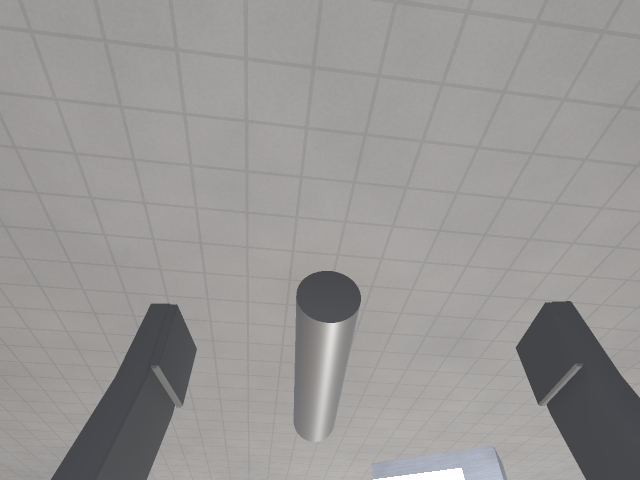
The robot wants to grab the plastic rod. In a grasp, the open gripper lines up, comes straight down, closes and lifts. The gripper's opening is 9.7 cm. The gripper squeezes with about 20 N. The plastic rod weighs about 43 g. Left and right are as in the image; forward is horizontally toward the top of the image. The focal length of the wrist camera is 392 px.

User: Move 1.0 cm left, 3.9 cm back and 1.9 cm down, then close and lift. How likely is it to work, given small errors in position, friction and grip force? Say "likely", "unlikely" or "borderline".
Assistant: borderline

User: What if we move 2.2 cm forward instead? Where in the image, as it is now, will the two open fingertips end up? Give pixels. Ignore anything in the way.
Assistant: (167, 278) and (561, 276)

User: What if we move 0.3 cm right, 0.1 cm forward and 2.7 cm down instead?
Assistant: (216, 256) and (508, 254)
